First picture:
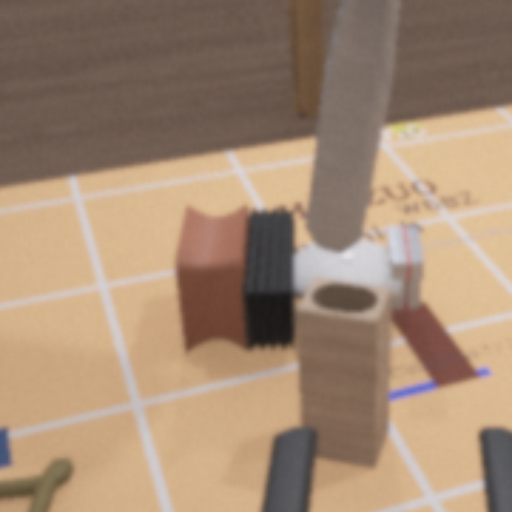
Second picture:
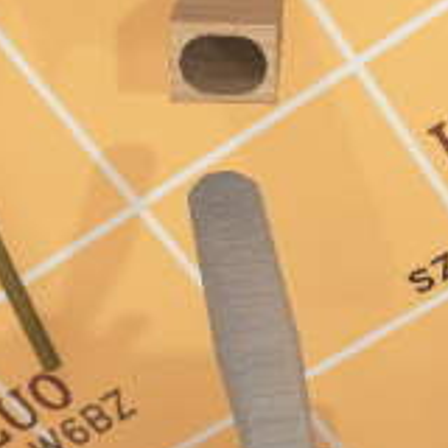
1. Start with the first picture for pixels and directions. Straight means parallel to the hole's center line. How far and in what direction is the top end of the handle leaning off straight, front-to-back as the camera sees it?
13.3° toward the camera

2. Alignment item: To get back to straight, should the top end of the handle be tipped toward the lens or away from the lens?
The top end should be tipped 13.3° away from the lens.

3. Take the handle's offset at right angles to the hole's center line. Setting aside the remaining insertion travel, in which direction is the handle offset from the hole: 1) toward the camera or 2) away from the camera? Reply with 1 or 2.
1

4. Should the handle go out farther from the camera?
Yes

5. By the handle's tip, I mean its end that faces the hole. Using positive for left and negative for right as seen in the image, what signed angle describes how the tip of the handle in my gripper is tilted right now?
7.4°

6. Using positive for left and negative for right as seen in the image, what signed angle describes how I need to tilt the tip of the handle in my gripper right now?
-7.4°

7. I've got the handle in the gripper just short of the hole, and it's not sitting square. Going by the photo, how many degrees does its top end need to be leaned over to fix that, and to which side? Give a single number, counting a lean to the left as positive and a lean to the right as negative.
7.4°

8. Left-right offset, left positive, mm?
2.6 mm

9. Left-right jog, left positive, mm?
-2.6 mm
